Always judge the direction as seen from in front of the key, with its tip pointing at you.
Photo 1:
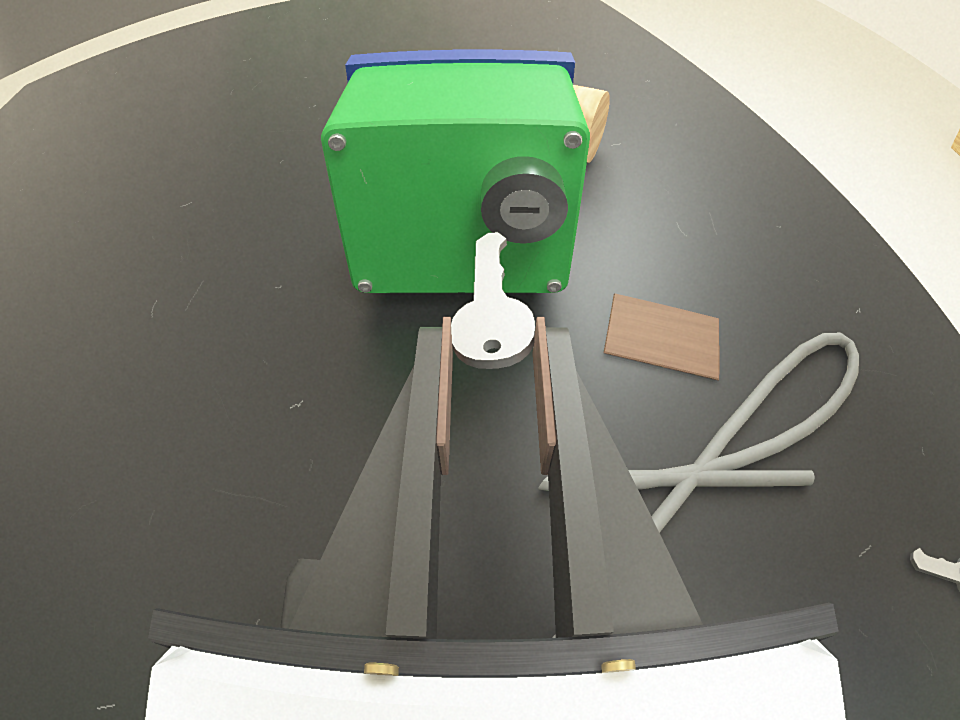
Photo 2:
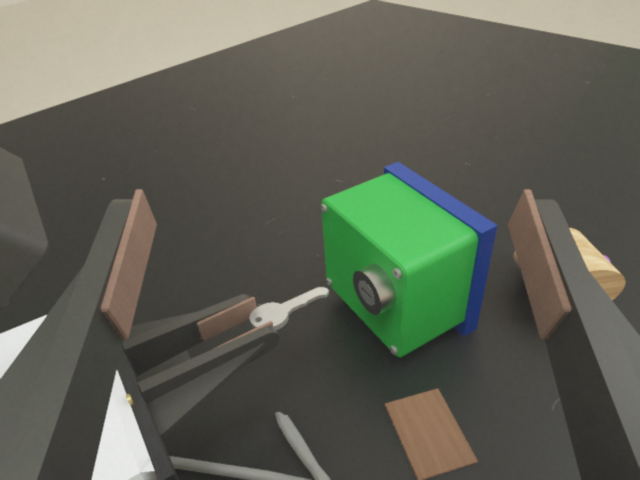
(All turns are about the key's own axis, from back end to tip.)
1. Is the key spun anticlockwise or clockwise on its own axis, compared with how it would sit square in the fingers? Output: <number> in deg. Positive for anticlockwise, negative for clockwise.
-7.1
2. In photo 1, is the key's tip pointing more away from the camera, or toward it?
away
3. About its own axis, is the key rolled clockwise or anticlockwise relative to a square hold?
clockwise
